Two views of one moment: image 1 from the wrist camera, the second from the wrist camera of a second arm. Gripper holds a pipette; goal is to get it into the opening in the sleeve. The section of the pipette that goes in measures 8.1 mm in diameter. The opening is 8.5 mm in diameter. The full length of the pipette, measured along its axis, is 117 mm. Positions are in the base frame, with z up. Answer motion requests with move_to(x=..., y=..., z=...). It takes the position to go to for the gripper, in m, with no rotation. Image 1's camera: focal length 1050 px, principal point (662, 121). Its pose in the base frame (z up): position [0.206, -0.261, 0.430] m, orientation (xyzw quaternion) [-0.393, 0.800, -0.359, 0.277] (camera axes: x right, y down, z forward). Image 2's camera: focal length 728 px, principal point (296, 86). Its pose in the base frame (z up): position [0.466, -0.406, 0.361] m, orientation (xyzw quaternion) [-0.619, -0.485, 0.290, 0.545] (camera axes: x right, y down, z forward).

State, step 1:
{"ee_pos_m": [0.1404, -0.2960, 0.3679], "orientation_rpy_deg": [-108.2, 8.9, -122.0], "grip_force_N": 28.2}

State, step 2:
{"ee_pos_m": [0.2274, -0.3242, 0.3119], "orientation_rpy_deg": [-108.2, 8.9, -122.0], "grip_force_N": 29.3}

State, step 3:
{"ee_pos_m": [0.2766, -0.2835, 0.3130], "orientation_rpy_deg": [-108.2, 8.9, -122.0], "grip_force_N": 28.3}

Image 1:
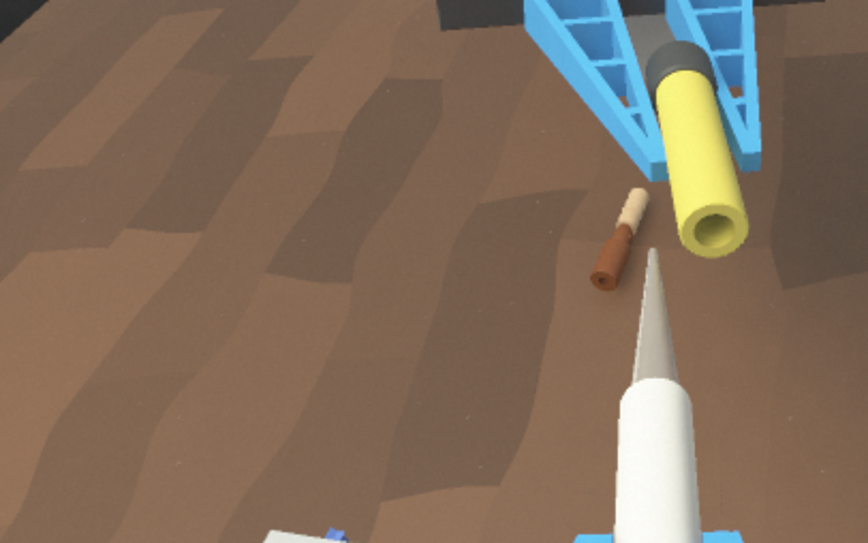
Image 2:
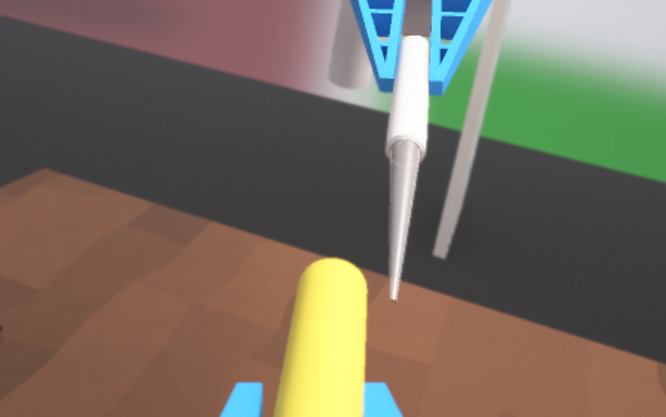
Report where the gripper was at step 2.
[0.2274, -0.3242, 0.3119]

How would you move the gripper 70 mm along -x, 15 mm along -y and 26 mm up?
move_to(x=0.2066, y=-0.2985, z=0.3390)

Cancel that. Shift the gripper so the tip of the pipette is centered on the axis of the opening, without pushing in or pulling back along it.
move_to(x=0.2708, y=-0.2951, z=0.3142)
